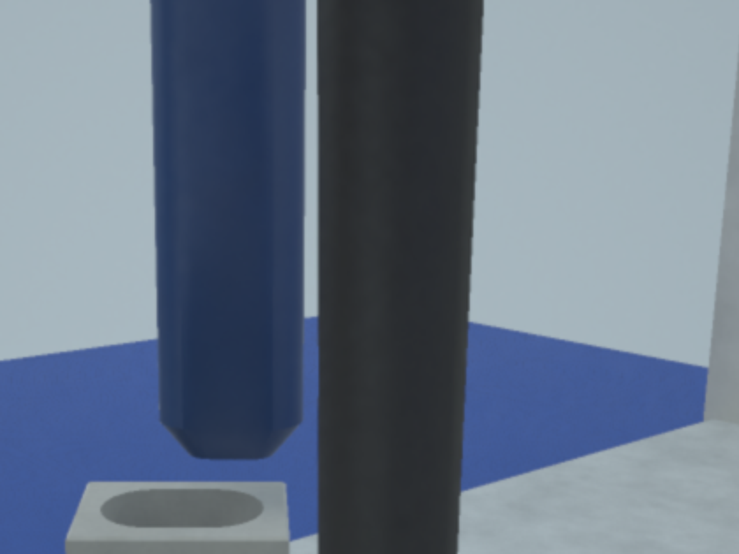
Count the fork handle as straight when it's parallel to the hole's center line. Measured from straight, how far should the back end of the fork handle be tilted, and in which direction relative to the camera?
2°, toward the camera
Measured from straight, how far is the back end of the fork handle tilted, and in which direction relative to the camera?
2°, away from the camera
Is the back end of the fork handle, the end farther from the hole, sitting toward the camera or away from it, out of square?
Away from it
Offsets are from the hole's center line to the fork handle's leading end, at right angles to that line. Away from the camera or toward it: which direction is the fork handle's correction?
Toward the camera.
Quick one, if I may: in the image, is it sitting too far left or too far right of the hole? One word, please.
right
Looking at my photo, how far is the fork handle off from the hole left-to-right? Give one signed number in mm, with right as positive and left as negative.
+5.7 mm
